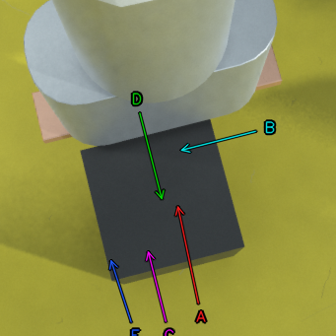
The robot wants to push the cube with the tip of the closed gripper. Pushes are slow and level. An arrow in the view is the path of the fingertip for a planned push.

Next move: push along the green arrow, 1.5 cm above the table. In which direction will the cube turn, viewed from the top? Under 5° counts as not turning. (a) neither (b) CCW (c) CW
a
